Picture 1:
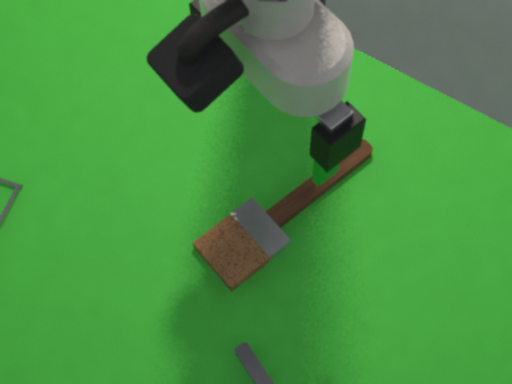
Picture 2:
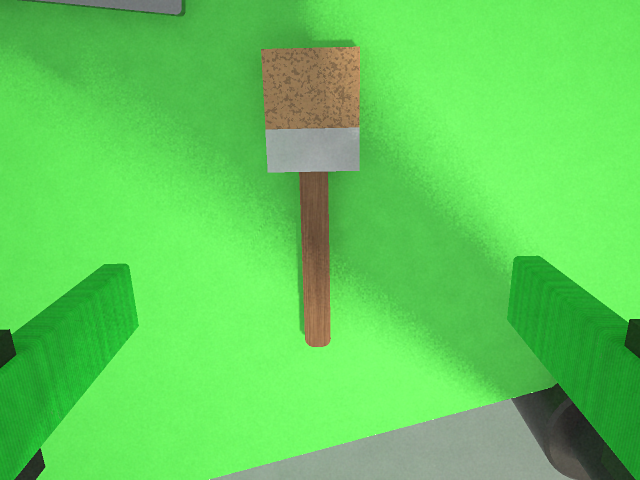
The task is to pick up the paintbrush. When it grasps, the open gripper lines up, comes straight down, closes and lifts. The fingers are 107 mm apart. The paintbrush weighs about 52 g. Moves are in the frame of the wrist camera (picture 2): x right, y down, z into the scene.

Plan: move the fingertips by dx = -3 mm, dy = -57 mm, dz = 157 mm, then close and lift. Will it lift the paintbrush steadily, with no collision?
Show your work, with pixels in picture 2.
Open fingertips: (231, 174) and (400, 170)
Their height above the table: 7 mm
Way in: clear.
The fingers overlap it by 6 mm from their tips.
Width at the pads: 56 mm
Once gripped, the pads press on it head-on.
Weight: about 52 g
Center of mass: (313, 172), 2 mm horizontally from the middle of where it's gripped
The pads can hold that.
Answer: Yes.
